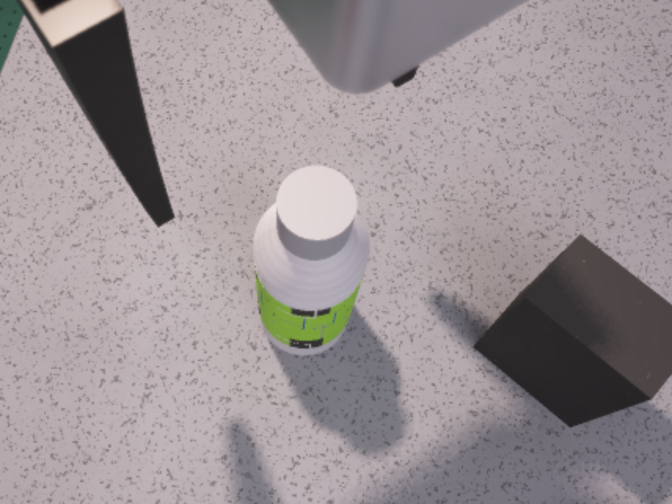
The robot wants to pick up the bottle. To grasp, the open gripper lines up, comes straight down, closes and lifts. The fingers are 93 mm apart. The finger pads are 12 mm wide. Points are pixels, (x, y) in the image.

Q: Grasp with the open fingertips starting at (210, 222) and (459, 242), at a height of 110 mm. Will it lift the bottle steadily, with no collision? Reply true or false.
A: true
